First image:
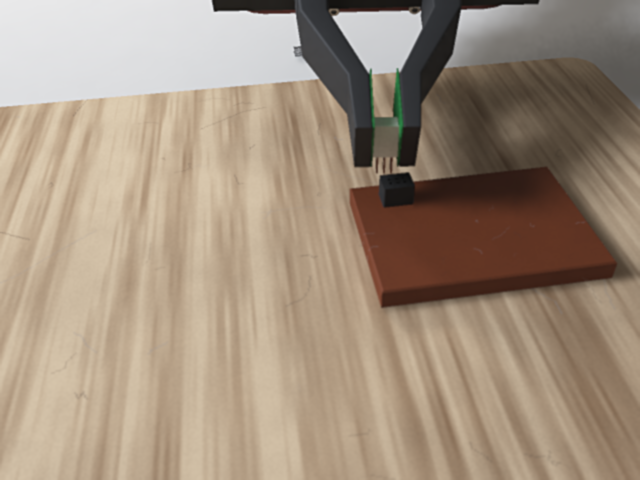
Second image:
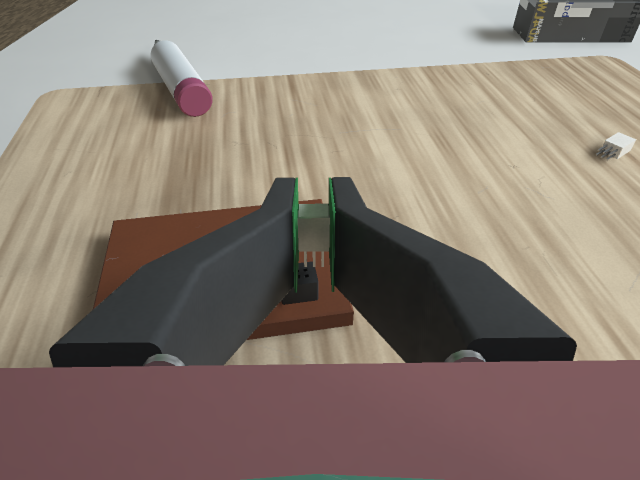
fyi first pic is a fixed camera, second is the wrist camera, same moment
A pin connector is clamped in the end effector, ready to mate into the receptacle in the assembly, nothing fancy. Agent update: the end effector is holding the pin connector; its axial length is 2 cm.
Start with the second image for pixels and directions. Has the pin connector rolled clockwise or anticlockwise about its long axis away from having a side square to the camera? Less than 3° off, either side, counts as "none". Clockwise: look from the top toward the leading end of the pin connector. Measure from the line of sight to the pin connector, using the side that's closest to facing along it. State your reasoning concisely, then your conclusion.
Across its leading end, its midline runs from (304, 262) to (323, 262)
Square to the camera, that would run from (304, 262) to (323, 262)
So it's rolled about 0°
Answer: none

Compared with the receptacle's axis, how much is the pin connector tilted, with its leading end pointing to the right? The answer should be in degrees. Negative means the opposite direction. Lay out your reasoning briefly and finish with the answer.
Leading end at (314, 262)
20 mm back along its center line: (313, 211)
If it were straight, that would be at (313, 211)
The difference has a component of 0.1 px to the left
At about 3.69 px/mm, that's 0.1 / 3.69 = 0.0 mm
Its top leans asin(0.0 / 20) = 0° that way
Answer: 0

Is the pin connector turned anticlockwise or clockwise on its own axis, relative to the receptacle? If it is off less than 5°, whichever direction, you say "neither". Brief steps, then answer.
Across its leading end, its midline runs from (304, 262) to (323, 262)
Matched to the receptacle, that would run from (304, 264) to (323, 261)
So it's rolled about 9° clockwise
Answer: Clockwise
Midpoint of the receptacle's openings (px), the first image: (397, 180)
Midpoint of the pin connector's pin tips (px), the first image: (383, 170)
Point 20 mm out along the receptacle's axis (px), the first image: (399, 133)
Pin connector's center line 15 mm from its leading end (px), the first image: (385, 134)
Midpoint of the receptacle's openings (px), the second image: (297, 273)
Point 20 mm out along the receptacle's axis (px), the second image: (295, 224)
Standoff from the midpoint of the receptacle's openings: 4.5 mm
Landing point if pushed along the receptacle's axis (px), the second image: (314, 273)
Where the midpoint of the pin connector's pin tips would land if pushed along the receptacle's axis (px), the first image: (383, 180)
